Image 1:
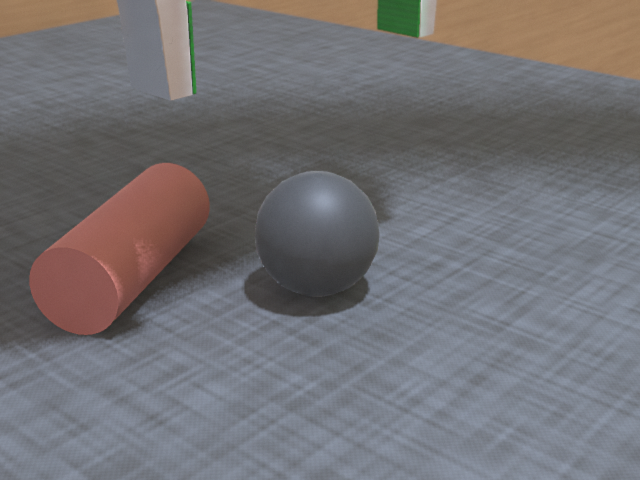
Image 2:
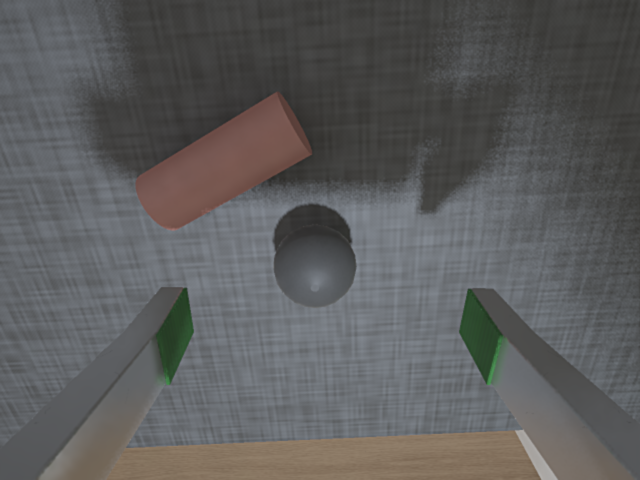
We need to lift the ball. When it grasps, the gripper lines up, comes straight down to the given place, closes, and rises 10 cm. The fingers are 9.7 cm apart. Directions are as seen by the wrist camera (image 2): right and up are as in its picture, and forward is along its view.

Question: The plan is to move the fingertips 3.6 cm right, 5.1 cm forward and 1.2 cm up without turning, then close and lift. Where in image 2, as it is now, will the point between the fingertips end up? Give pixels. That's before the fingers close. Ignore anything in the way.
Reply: [397, 266]

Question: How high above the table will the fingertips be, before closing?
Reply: 2.6 cm

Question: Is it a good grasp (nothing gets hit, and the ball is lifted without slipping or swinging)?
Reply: No

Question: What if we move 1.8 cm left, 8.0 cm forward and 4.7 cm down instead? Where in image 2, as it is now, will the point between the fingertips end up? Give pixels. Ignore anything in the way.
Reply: [293, 367]

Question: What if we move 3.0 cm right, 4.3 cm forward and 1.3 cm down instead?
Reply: [388, 322]
